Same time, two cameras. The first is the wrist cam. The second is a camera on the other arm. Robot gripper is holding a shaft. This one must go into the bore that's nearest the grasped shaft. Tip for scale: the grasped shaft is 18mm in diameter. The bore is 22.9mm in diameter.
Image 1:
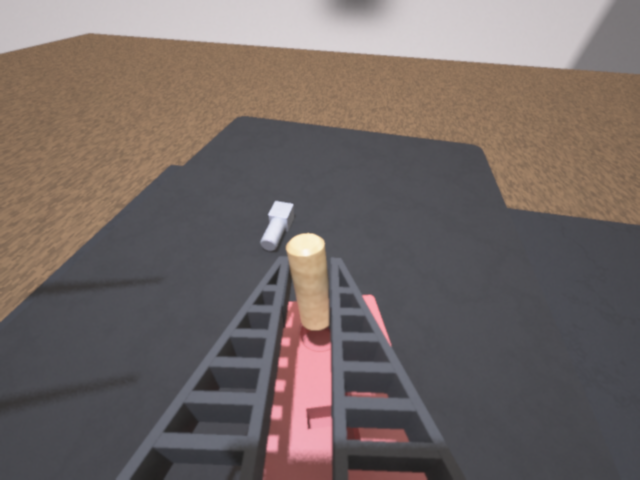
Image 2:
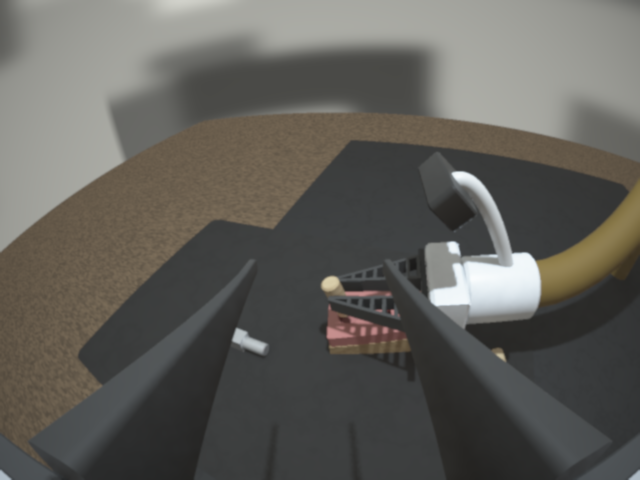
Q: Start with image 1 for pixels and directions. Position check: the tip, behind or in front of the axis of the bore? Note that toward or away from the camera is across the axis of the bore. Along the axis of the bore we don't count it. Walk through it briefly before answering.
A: Image 1: tip at (317, 319), bore at (319, 331)
Image 2: tip at (345, 311), bore at (348, 314)
Let g be the gap along the axis, d the offset away from image 1's camera, and s the offset to the right in image 1
s ≈ -1.6 mm
In image 1 it looks 6.3 mm out along the axis: 0.53 g + 0.85 d + 0.01 s = 6.3
In image 2 it looks -2.4 mm across the axis (right is positive): -0.95 d + 0.32 s = -2.4
Solving: g = 8.7 mm, d = 2.0 mm
So: Behind
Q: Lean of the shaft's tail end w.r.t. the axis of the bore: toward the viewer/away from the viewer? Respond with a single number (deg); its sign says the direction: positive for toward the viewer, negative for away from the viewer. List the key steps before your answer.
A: Tip at (317, 319)
50 mm back along its center line: (305, 246)
If it were straight, that would be at (318, 254)
The difference has a component of 8.9 px away from the viewer
At about 1.43 px/mm, that's 8.9 / 1.43 = 6.2 mm
Its tail end leans asin(6.2 / 50) = 7° that way, so its tip points toward the viewer
So: -7
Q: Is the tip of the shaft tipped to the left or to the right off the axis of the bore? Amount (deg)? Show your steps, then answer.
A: Tip at (317, 319)
50 mm back along its center line: (305, 246)
If it were straight, that would be at (318, 254)
The difference has a component of 13.4 px to the left
At about 2.16 px/mm, that's 13.4 / 2.16 = 6.2 mm
Its tail end leans asin(6.2 / 50) = 7° that way, so its tip points to the right
So: 7° right
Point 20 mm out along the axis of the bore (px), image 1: (320, 310)
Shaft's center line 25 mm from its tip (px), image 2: (338, 298)
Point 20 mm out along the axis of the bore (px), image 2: (345, 303)
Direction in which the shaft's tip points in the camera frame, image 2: [0.36, 0.70, 0.62]
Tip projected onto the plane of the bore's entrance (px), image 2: (346, 316)
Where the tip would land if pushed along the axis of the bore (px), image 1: (316, 328)
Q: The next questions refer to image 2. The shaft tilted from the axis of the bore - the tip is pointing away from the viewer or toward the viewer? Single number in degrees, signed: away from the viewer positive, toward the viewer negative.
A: 5
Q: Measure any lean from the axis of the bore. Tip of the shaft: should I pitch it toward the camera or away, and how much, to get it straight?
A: Toward, 5°
